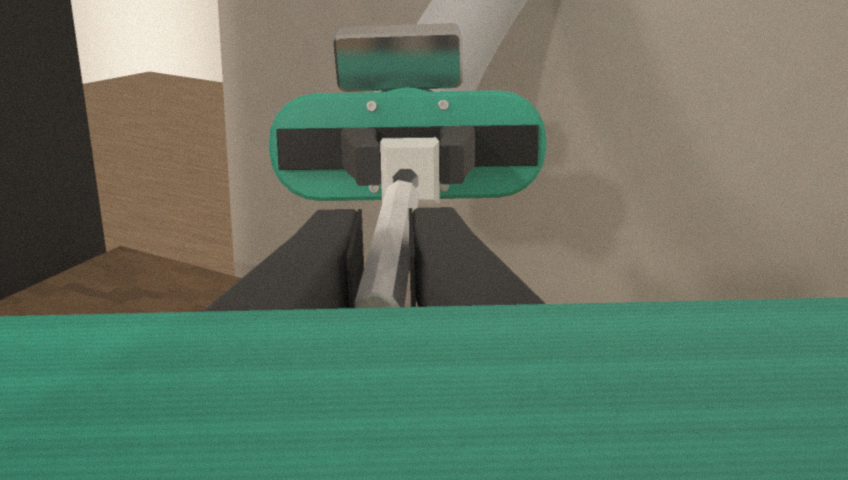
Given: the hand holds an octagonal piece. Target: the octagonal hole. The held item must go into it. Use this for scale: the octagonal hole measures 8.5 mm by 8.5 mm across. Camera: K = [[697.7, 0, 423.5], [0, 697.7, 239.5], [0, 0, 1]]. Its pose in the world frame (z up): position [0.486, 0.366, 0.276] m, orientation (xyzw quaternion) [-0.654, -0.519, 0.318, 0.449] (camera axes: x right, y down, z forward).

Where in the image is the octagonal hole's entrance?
(405, 181)
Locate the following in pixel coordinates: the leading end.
(401, 196)
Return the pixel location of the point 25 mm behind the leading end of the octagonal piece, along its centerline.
(394, 233)
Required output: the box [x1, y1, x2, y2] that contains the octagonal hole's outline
[392, 168, 418, 194]
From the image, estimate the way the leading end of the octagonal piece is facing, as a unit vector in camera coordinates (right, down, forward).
[0.03, -0.37, 0.93]
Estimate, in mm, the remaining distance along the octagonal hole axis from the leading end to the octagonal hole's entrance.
Can't tell exactly when looking along the axis: roughly 47 to 71 mm. A side view would help.
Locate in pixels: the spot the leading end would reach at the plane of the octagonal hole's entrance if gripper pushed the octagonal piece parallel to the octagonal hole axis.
(402, 169)
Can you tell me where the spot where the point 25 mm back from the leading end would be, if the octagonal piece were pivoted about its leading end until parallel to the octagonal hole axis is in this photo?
(401, 213)
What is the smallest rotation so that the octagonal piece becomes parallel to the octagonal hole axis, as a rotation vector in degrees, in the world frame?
[-3, -10, 3]
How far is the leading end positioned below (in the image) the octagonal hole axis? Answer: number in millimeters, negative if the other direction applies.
-4.1
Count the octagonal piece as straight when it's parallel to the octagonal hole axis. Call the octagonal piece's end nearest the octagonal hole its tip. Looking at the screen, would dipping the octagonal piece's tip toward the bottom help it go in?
Yes
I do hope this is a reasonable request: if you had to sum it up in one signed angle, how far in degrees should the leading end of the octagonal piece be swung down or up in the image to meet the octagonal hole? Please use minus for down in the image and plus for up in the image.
-10°
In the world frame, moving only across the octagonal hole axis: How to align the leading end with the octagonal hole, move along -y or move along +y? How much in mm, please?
1.0 mm +y
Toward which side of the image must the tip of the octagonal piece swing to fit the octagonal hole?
Left
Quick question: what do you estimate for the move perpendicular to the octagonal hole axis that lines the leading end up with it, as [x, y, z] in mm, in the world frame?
[1.1, 1.0, -4.0]
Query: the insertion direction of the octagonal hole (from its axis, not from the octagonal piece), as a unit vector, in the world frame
[-0.95, 0.24, -0.20]
